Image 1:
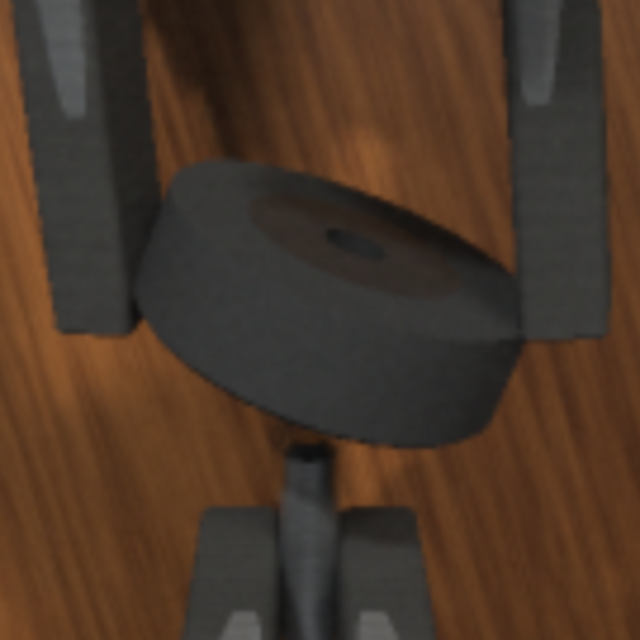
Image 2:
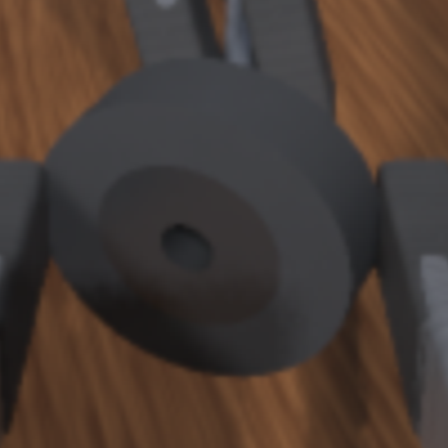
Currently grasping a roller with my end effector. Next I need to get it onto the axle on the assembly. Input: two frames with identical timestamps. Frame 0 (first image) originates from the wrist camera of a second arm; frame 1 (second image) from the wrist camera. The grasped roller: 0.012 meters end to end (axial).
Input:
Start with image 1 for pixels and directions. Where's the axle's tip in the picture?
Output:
(309, 437)
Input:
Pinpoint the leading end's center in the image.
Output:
(314, 348)
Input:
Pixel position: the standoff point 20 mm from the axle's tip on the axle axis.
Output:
(309, 255)
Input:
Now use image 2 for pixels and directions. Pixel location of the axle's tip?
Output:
(235, 144)
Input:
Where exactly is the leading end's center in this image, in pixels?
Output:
(229, 194)
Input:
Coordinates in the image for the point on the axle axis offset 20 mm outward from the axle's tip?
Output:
(227, 235)
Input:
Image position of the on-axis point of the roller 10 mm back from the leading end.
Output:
(195, 237)
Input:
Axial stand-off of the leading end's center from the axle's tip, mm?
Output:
9.5 mm
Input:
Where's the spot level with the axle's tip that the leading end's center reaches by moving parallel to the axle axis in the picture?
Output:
(233, 153)
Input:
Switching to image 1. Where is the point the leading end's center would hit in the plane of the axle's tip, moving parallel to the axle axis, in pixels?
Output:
(313, 432)
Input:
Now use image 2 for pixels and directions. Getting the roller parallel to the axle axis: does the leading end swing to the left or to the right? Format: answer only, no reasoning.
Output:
left
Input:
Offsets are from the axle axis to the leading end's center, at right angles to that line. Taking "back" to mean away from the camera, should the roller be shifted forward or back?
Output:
forward
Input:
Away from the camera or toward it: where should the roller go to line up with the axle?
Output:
Toward it
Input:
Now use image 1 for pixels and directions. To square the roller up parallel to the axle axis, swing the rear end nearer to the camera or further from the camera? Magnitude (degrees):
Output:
further, 5°
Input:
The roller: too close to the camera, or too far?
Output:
Too far
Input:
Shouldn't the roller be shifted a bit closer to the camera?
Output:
Yes
